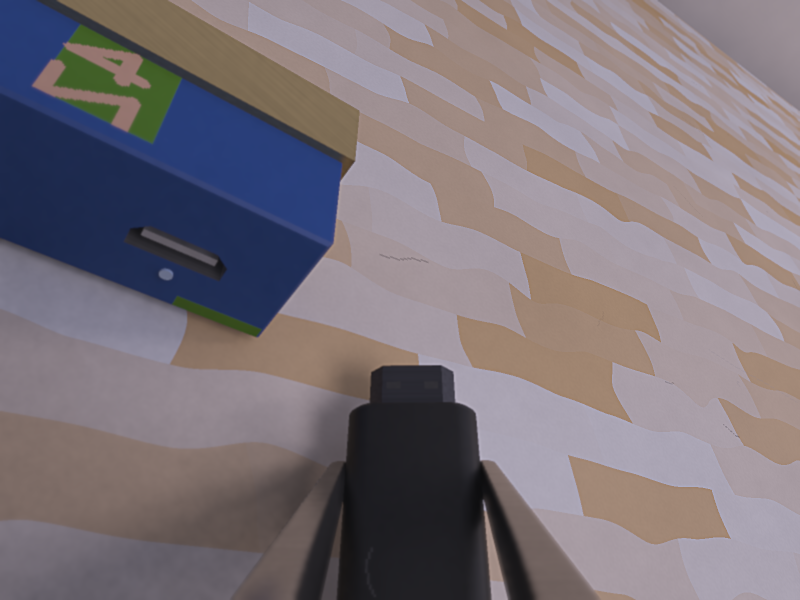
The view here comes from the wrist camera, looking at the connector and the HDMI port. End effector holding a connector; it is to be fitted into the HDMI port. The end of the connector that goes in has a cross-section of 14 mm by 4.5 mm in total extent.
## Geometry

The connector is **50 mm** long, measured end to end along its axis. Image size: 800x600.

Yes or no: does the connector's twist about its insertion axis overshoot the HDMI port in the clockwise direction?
No
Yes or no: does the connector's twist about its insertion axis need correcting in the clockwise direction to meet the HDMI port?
Yes
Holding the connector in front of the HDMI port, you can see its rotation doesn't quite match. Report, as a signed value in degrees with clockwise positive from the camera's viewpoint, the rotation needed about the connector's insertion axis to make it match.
+35 degrees
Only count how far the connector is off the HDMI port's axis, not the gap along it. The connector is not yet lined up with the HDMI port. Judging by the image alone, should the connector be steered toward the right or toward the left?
Toward the left
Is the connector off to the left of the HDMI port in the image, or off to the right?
It's off to the right.
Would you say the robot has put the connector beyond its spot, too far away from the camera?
Yes
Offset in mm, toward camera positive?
-18 mm
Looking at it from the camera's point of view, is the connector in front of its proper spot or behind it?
behind
